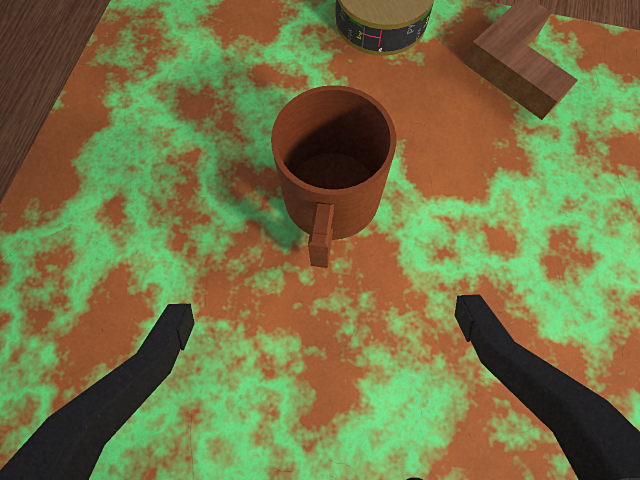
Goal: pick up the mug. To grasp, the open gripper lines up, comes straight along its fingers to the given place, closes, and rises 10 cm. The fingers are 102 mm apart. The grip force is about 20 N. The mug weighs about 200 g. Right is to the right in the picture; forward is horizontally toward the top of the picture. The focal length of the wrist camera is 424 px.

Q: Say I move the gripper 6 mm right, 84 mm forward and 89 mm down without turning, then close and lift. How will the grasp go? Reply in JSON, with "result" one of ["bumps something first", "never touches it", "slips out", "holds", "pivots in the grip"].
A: {"result": "holds"}

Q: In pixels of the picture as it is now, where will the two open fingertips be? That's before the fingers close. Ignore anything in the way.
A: (254, 204) and (411, 199)

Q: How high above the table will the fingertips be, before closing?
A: 57 mm

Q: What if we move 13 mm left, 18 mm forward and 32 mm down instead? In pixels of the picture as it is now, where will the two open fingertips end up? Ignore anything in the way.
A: (188, 285) and (403, 278)

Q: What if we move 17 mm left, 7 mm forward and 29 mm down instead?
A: (175, 307) and (397, 300)

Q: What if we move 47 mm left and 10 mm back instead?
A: (69, 339) and (335, 331)

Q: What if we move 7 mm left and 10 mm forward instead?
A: (176, 287) and (434, 279)
